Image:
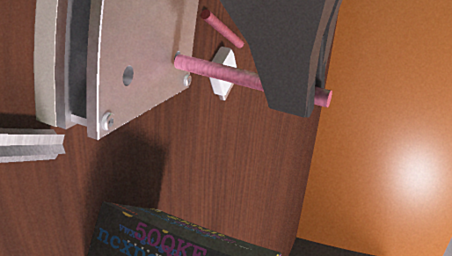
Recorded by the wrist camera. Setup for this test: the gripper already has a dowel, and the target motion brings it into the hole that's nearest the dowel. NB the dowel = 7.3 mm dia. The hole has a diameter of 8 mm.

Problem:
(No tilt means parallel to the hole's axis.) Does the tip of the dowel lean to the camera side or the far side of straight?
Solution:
It leans to the far side, by 12°.

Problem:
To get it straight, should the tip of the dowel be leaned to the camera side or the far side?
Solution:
Lean it 12° to the camera side.

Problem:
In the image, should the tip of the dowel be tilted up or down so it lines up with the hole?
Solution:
down

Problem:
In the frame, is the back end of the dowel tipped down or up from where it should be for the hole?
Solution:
down

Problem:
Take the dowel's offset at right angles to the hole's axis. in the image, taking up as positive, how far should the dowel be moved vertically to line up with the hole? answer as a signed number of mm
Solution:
+1.1 mm

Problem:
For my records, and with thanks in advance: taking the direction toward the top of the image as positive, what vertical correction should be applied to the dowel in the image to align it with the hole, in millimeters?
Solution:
+1.1 mm

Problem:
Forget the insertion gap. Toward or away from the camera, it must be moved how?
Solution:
Away from the camera

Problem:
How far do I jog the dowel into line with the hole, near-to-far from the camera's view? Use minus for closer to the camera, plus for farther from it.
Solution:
+4.4 mm

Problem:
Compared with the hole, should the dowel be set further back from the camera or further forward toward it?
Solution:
Further back
